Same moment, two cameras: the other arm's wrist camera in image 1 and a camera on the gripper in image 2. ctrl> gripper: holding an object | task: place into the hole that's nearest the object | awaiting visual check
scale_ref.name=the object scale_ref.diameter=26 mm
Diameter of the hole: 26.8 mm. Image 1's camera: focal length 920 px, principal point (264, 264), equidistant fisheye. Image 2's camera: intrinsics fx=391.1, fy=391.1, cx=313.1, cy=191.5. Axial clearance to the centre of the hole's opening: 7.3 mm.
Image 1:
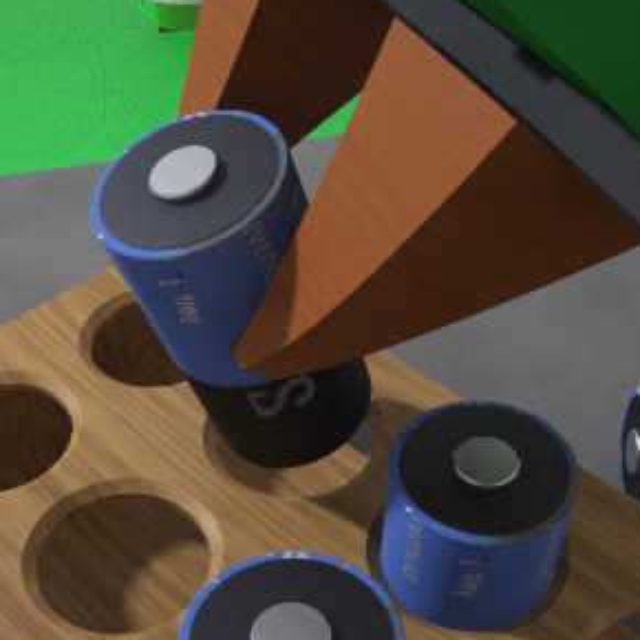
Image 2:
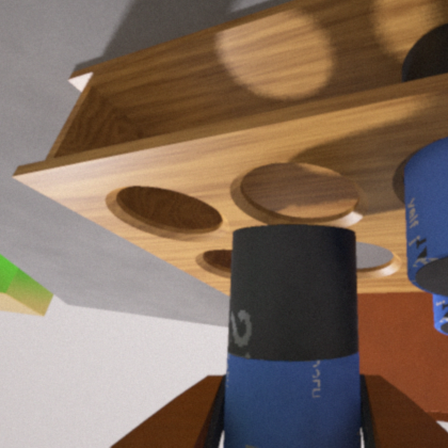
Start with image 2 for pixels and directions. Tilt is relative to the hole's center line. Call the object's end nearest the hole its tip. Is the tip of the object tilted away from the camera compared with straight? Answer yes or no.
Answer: no
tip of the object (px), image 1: (293, 399)
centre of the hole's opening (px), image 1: (294, 430)
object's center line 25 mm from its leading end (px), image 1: (246, 303)
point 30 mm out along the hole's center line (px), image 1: (290, 287)
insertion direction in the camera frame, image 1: [0.04, 0.81, 0.58]
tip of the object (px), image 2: (294, 232)
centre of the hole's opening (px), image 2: (298, 202)
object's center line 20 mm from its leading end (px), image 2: (293, 331)
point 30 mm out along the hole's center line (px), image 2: (280, 344)
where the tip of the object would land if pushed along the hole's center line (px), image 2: (298, 202)
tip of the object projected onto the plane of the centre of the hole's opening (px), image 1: (294, 430)
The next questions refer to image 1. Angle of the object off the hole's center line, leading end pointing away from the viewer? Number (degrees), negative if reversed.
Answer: 12
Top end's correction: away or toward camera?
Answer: away
